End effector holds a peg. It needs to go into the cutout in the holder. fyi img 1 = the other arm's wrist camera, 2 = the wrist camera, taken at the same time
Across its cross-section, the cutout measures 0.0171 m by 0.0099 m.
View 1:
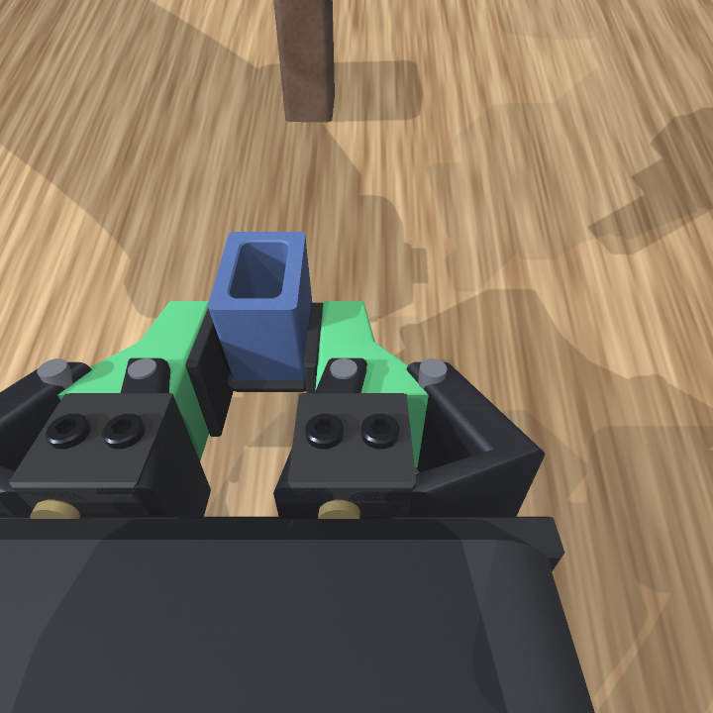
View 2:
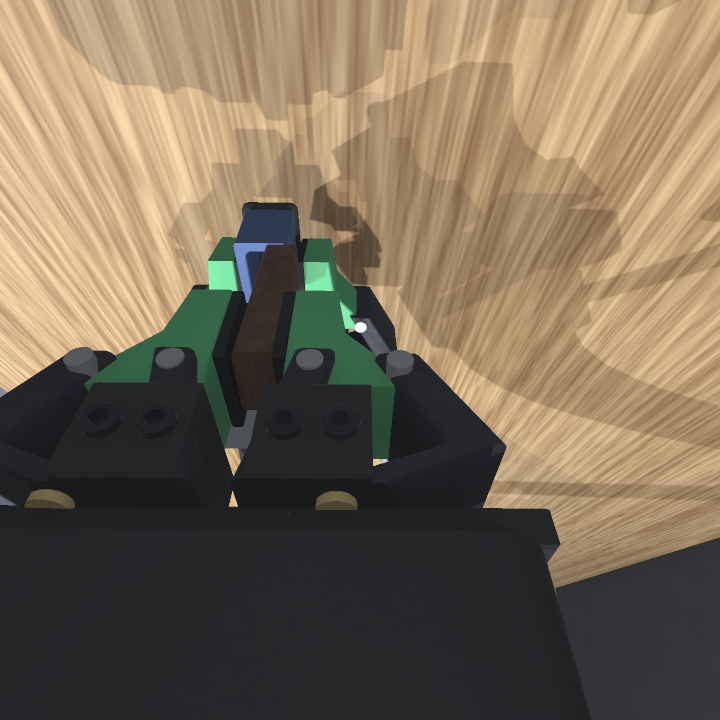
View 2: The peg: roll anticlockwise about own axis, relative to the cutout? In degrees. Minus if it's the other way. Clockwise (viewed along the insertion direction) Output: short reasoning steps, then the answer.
Across its tip, its midline runs from (268, 270) to (298, 271)
Matched to the cutout, that would run from (268, 270) to (298, 271)
So it's rolled about 0°
=> 0
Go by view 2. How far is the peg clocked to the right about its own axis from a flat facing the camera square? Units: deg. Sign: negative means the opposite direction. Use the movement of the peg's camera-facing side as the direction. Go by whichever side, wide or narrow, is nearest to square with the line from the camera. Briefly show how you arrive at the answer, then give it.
Across its tip, its midline runs from (268, 270) to (298, 271)
Square to the camera, that would run from (268, 266) to (298, 274)
So it's rolled about 17° to the left
=> -17
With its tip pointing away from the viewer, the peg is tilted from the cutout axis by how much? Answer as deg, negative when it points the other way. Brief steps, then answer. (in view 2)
If it were straight, the peg would be seen about 35° from end-on
It's seen about 30° from end-on
Its rear end leans 35 - 30 = 5° toward the viewer, so its tip points away from the viewer
=> +5
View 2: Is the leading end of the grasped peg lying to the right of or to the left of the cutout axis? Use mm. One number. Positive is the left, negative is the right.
-5.2
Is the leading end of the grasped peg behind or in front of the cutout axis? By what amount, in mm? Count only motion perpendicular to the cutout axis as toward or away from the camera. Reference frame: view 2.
in front, 19.7 mm
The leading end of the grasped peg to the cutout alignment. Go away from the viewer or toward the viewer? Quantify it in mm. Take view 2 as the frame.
away, 19.7 mm
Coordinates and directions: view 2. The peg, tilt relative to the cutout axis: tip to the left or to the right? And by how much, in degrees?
right, 1 deg
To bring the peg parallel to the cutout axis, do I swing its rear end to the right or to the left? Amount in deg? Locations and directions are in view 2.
right, 1 deg
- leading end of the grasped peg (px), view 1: (311, 106)
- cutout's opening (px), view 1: (260, 267)
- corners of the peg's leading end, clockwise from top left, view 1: (293, 93), (334, 93), (331, 122), (284, 121)
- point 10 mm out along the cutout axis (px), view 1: (250, 223)
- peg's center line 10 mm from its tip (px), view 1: (307, 41)
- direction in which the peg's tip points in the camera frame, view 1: [-0.01, 0.69, 0.72]
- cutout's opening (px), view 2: (264, 274)
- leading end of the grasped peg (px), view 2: (283, 270)
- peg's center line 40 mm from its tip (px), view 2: (260, 369)
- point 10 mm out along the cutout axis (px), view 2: (259, 293)
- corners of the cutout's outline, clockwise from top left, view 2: (244, 252), (276, 252), (282, 296), (253, 295)
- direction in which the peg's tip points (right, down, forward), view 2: [-0.01, -0.65, 0.76]
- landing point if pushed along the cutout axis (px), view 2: (292, 227)
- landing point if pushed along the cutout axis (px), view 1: (319, 216)
